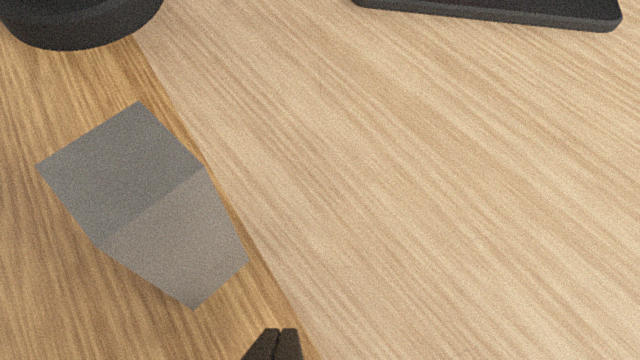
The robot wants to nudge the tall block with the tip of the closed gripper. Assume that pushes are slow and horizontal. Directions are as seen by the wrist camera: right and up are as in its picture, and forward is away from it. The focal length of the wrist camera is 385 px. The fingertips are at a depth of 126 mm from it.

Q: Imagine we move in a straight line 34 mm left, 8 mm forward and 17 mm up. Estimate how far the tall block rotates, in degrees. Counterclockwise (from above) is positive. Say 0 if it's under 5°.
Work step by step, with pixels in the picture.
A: The push goes from (280, 344) to (185, 286).
In the picture, it goes mostly left.
The center of mass is at (171, 226). Projected to the push's height, it's at (192, 250).
The push's line passes below the center of mass.
Pushing left, below the center of mass, turns it clockwise.
Answer: -27
